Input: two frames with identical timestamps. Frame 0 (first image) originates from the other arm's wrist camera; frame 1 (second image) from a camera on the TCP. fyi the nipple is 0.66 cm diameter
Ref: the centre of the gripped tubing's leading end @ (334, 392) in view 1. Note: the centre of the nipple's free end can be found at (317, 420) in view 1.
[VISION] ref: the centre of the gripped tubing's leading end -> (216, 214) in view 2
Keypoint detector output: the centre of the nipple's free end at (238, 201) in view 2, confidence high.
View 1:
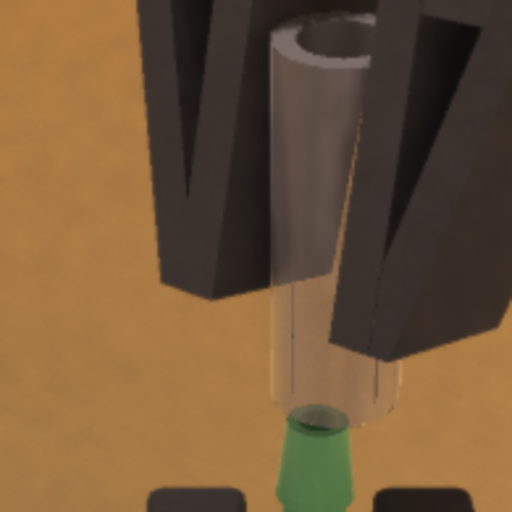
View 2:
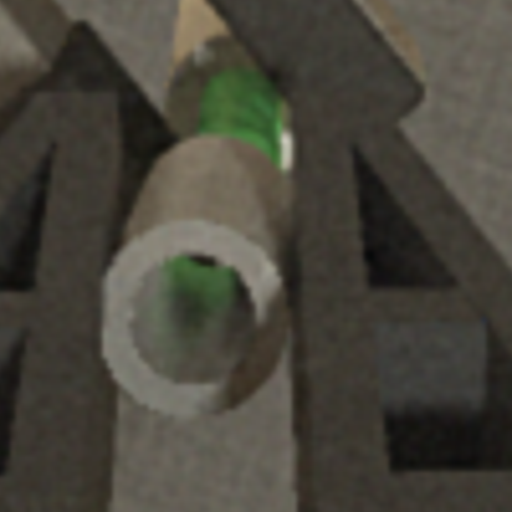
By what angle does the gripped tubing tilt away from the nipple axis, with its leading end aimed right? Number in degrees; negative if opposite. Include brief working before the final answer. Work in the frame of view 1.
Leading end at (334, 392)
30 mm back along its center line: (341, 61)
If it were straight, that would be at (348, 49)
The difference has a component of 6.9 px left
At about 13.23 px/mm, that's 6.9 / 13.23 = 0.5 mm
Its tail end leans asin(0.5 / 30) = 1° that way, so its leading end points right
Answer: 1
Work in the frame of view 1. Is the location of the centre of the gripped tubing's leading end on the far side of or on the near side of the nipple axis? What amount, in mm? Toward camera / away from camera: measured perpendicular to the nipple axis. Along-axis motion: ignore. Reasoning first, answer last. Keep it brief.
View 1: leading end at (334, 392), nipple at (317, 420)
View 2: leading end at (216, 214), nipple at (238, 201)
Let g be the gap along the axis, d the offset away from view 1's camera, and s the offset to the right in view 1
s ≈ 1.3 mm
In view 1 it looks 2.3 mm out along the axis: 0.86 g + 0.51 d = 2.3
In view 2 it looks 0.9 mm out along the axis: 0.24 g + 0.81 d + 0.54 s = 0.9
Solving: g = 3.1 mm, d = -0.7 mm
Answer: near side, 0.7 mm
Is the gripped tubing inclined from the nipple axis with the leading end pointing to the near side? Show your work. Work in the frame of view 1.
Leading end at (334, 392)
30 mm back along its center line: (341, 61)
If it were straight, that would be at (348, 49)
The difference has a component of 10.7 px to the near side
At about 4.56 px/mm, that's 10.7 / 4.56 = 2.3 mm
Its tail end leans asin(2.3 / 30) = 4° that way, so its leading end points to the far side
Answer: no
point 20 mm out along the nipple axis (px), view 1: (325, 201)
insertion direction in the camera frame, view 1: [0.00, 0.94, 0.35]
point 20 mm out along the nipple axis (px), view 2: (236, 284)
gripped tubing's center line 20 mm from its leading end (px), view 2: (202, 275)
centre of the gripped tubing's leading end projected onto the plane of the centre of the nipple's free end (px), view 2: (217, 202)
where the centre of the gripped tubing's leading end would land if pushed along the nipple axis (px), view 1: (333, 425)
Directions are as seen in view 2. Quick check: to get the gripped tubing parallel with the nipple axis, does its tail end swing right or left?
right
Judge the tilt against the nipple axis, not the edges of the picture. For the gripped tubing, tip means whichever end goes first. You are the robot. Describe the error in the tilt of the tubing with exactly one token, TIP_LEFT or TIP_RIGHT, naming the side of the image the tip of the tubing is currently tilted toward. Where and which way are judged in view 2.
TIP_RIGHT
